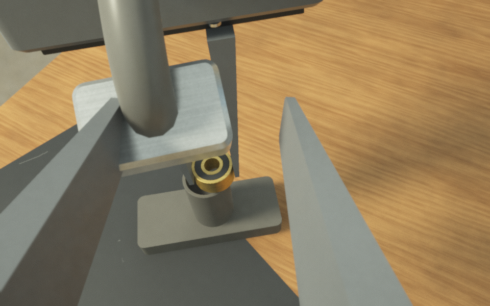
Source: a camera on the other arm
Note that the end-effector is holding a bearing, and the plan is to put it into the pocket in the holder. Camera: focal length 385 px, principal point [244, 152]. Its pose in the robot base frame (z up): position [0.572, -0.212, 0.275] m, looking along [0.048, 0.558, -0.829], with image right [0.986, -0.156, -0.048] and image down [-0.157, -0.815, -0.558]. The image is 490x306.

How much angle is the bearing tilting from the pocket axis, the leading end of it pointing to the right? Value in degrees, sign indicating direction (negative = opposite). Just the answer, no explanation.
+2
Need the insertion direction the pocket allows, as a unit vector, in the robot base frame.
[0.00, 0.00, -1.00]
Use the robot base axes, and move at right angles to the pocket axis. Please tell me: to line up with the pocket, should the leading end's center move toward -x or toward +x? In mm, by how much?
6.3 mm -x
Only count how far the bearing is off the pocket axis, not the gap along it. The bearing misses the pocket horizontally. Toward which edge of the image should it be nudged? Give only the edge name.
left
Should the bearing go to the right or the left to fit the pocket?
It should go to the left.
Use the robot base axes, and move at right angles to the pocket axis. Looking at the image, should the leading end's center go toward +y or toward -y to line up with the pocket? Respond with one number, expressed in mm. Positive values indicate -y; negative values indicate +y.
-0.8
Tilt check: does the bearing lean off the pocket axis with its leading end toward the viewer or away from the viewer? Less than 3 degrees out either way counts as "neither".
neither
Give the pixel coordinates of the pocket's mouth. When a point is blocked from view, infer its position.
[205, 177]
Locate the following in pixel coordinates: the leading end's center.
[214, 174]
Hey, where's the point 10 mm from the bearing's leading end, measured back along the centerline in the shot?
[212, 167]
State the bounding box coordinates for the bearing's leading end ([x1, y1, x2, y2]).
[195, 158, 234, 192]
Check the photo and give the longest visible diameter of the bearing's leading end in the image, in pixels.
40
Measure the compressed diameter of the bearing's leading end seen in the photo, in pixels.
34
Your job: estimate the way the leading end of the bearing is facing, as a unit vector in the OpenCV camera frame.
[0.08, 0.54, 0.84]
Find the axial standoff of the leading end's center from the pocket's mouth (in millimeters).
2.0
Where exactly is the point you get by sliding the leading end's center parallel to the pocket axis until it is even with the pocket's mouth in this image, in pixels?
[215, 176]
